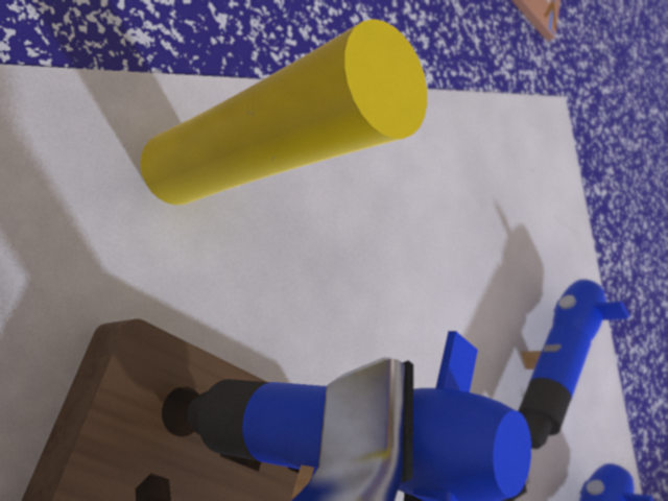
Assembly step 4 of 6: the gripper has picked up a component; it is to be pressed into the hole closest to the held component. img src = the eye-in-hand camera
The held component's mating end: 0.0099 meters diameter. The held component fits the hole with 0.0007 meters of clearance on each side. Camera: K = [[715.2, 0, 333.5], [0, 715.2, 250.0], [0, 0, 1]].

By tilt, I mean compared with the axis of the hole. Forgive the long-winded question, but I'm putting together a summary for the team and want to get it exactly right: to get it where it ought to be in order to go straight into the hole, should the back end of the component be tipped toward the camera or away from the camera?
Toward
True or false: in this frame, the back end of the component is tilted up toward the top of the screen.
False
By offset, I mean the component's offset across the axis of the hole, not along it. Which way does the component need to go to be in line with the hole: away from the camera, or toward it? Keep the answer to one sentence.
It needs to go toward the camera.
